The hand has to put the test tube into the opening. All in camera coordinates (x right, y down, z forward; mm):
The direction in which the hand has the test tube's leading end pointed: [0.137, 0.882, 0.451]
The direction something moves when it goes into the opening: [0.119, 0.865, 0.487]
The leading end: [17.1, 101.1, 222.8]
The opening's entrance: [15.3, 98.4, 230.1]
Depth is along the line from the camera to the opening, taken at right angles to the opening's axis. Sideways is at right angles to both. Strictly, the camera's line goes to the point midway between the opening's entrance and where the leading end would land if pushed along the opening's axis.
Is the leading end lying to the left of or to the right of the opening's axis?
right
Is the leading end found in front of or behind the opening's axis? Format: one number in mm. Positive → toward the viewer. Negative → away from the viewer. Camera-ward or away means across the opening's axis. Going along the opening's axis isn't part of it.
8
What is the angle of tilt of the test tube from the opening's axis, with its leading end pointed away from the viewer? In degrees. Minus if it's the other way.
-2
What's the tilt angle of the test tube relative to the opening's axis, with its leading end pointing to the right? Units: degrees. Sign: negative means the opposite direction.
1
